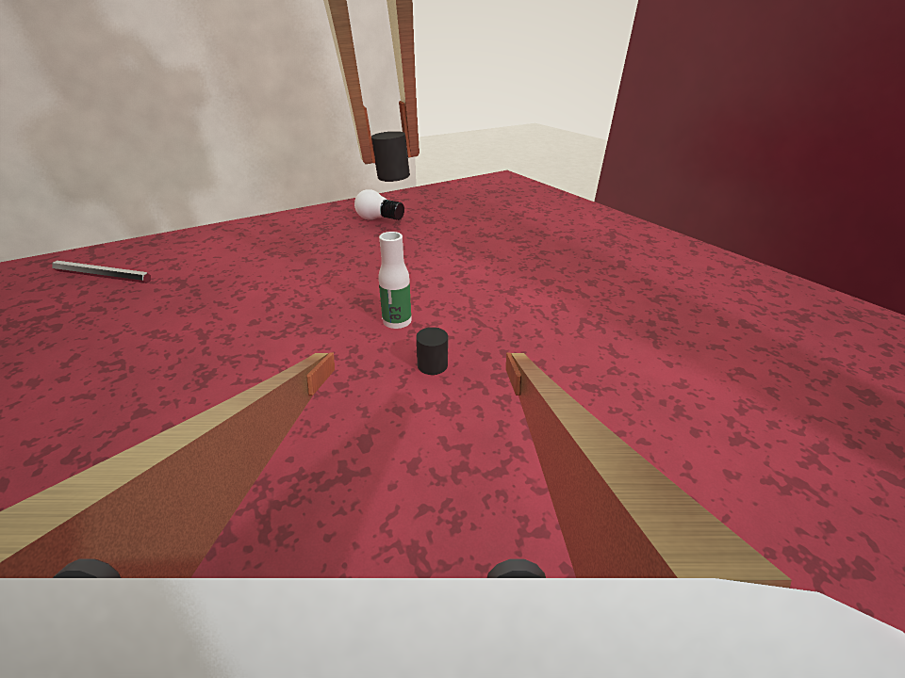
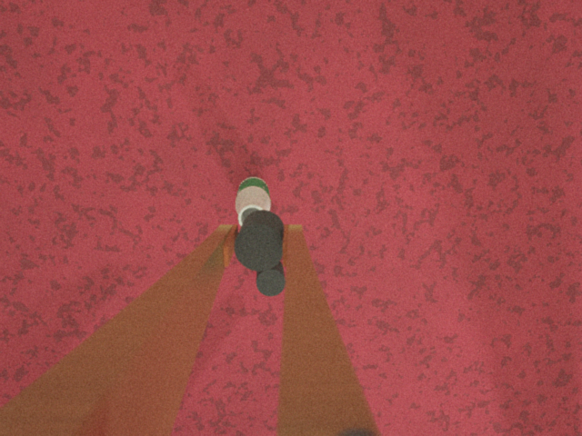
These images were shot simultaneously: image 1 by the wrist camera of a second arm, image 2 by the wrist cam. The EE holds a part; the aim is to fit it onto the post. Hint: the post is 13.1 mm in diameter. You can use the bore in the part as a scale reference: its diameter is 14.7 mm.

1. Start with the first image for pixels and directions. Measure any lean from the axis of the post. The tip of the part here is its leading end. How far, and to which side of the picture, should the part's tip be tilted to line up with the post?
5° to the left
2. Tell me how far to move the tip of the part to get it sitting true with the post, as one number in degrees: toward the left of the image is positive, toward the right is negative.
5°
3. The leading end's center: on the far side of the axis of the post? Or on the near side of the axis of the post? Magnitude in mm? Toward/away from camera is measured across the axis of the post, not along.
4.5 mm to the far side
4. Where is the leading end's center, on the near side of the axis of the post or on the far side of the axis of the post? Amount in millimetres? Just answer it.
4.5 mm to the far side
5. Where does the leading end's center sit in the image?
(393, 176)
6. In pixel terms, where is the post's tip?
(390, 236)
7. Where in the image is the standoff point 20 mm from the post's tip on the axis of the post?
(388, 200)
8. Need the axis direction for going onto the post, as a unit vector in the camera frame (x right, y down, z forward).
[-0.02, 0.80, 0.60]
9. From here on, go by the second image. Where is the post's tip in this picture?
(252, 218)
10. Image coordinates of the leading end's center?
(263, 230)
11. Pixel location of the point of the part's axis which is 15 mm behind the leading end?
(260, 243)
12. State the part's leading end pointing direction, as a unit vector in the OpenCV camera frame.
[0.00, -0.25, 0.97]
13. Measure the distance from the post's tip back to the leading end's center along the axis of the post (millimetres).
31.3
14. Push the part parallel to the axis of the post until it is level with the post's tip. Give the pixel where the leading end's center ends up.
(262, 210)
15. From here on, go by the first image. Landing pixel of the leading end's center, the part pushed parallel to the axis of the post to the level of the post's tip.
(397, 232)
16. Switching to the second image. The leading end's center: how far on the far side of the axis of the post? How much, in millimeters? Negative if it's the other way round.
-3.9
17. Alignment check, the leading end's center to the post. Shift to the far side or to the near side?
Far side
